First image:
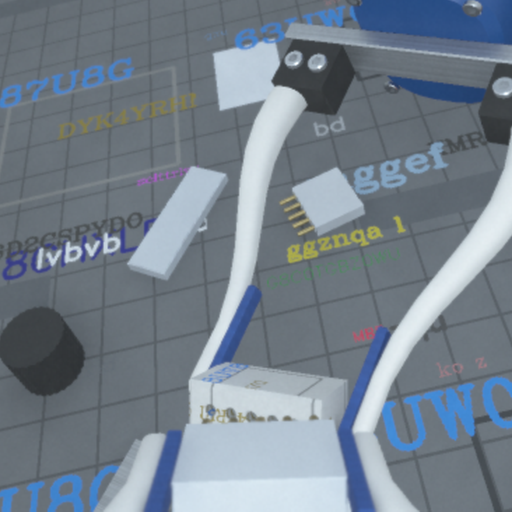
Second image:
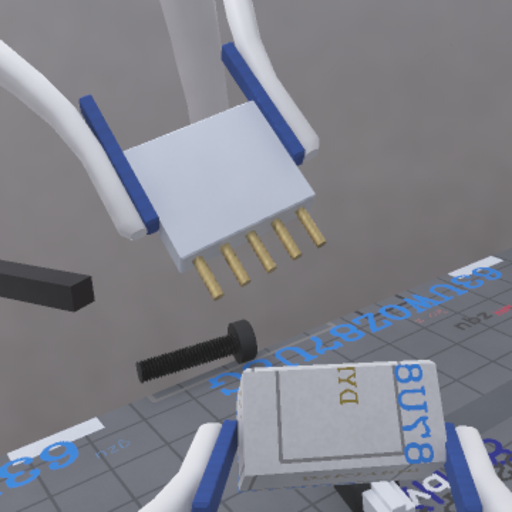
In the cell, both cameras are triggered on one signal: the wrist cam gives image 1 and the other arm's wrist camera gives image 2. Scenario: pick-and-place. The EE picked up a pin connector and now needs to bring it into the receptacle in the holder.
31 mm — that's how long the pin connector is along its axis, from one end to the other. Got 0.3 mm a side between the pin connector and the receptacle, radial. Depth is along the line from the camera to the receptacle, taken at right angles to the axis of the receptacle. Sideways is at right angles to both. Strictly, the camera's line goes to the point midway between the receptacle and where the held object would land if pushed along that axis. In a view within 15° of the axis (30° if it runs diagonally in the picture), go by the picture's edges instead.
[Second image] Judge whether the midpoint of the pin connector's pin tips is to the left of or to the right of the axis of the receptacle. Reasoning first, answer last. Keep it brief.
Leading end at (272,270), receptacle at (335,372)
Gap along the axis ≈ 16.1 mm
Pushed straight in, it lands at (276,365)
Its miss has a component of 58.9 px left
Scale that way ≈ 6.08 px/mm
Offset = 58.9 / 6.08 = 9.7 mm
Final answer: Left
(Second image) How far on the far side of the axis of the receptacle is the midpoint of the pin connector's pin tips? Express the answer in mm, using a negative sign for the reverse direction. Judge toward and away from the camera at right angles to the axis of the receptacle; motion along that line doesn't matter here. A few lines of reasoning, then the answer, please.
The second image: leading end at (272,270), receptacle at (335,372)
The first image: leading end at (260,421), receptacle at (250,418)
Let g be the gap along the axis, d the offset away from the second image's camera, and s the offset to the right in the second image
s ≈ -9.7 mm
In the second image it looks 17.6 mm out along the axis: 0.97 g - 0.25 d - 0.01 s = 17.6
In the first image it looks -1.3 mm out along the axis: 0.55 g + 0.59 d + 0.59 s = -1.3
Solving: g = 16.1 mm, d = -7.5 mm
Final answer: -7.5
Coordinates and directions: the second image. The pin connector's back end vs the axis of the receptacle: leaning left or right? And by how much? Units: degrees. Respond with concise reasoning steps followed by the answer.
Leading end at (272,270)
30 mm back along its center line: (192,138)
If it were straight, that would be at (265,121)
The difference has a component of 73.1 px left
At about 5.33 px/mm, that's 73.1 / 5.33 = 13.7 mm
Its back end leans asin(13.7 / 30) = 27° that way, so its leading end points right
Final answer: Left, 27°
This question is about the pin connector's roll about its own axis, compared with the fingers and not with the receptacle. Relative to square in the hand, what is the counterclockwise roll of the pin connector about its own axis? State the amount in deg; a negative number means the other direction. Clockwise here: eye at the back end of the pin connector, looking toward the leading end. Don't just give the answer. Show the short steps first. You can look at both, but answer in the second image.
Across its leading end, its midline runs from (213,299) to (326,242)
Square in the fingers, that would run from (213,300) to (326,241)
So it's rolled about 1° counterclockwise
Final answer: 1
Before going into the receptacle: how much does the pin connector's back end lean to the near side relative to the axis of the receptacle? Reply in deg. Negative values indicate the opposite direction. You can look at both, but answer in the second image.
3
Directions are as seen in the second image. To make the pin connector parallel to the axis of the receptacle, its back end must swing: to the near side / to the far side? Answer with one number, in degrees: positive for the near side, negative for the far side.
-3
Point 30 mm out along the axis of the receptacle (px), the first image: (171,470)
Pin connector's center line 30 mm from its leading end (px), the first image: (260,497)
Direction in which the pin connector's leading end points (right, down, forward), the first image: [-0.04, 0.01, 1.00]
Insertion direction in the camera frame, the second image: [0.09, 0.84, -0.54]
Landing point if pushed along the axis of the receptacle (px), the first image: (296,397)
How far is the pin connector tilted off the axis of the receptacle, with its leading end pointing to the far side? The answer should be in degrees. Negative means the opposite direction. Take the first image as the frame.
22
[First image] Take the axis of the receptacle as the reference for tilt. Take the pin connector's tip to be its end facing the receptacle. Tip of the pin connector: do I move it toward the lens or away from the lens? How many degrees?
Toward the lens, 22°
